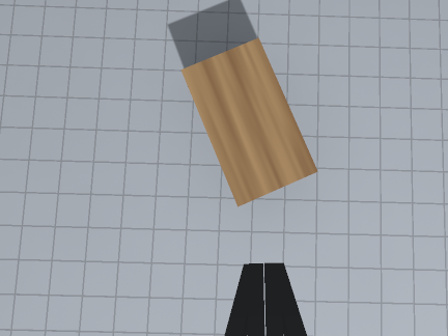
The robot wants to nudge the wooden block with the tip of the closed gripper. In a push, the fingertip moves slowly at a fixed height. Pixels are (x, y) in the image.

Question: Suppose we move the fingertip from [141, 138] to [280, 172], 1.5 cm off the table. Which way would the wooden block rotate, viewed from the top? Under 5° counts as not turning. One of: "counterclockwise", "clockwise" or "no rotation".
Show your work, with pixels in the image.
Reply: In the image, it goes mostly right.
The center of mass is at [249, 122].
The push's line passes below the center of mass.
Pushing right, below the center of mass, turns it counterclockwise.
Answer: counterclockwise
